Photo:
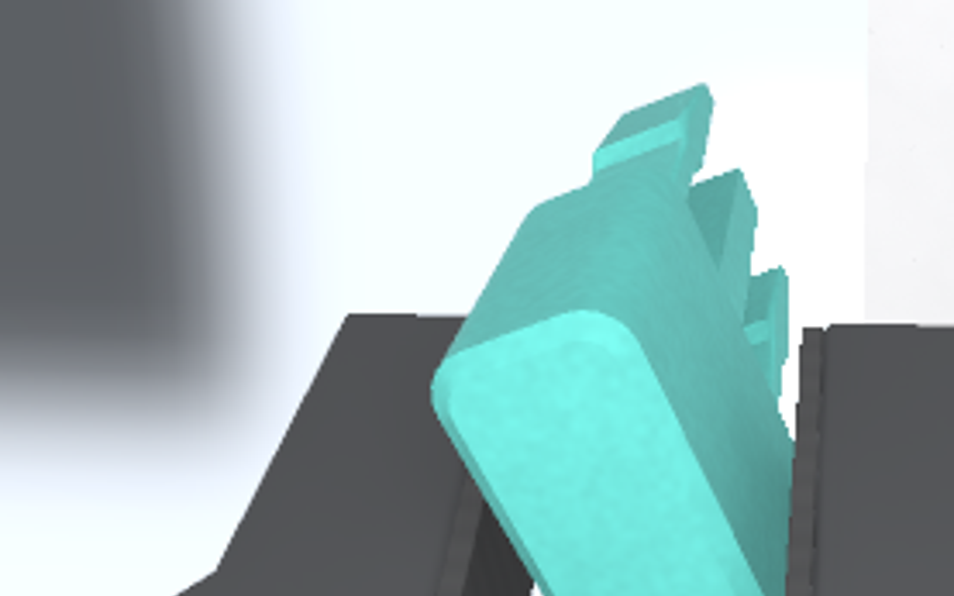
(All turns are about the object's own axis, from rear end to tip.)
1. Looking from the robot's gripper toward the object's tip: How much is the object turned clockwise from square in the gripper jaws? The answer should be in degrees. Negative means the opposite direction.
-22
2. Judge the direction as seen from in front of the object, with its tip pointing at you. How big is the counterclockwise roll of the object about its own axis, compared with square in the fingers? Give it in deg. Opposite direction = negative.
-22
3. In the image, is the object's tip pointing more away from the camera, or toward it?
Away
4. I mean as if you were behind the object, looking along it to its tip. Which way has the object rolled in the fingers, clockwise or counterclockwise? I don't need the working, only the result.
Counterclockwise
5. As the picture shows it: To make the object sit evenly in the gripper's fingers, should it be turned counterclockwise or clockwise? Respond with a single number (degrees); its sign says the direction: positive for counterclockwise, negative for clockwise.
-22
